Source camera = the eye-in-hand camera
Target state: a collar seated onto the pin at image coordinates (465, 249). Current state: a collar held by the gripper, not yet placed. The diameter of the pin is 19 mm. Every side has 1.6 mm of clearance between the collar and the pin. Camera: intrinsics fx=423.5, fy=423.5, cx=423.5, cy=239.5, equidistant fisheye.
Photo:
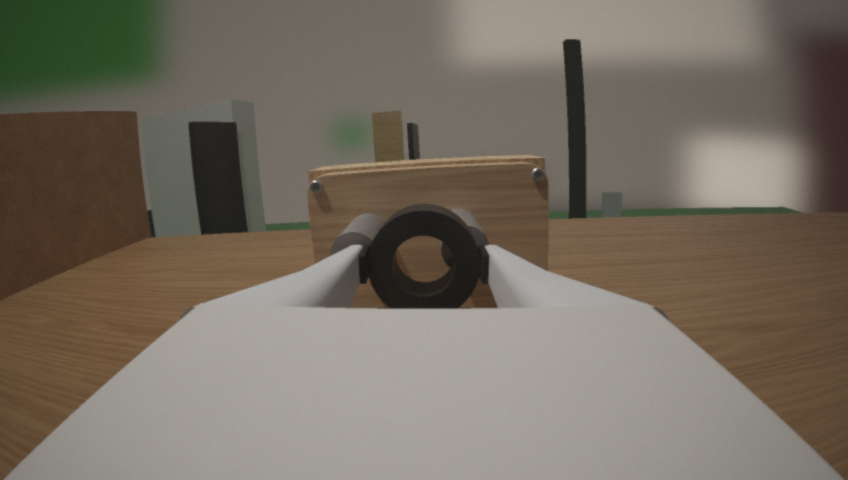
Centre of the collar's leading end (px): [424, 254]
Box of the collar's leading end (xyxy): [373, 204, 476, 302]
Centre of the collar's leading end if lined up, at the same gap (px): [465, 250]
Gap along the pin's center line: 2 mm
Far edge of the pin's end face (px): [468, 272]
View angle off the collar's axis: 15.6°
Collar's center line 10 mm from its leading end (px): [424, 262]
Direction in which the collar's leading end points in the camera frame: [0.03, -0.23, 0.97]
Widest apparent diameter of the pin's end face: 49 px
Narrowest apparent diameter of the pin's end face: 47 px
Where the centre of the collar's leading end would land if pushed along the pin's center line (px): [424, 253]
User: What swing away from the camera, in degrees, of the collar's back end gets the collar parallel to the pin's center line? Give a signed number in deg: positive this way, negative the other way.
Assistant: 0.3
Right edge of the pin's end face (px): [489, 245]
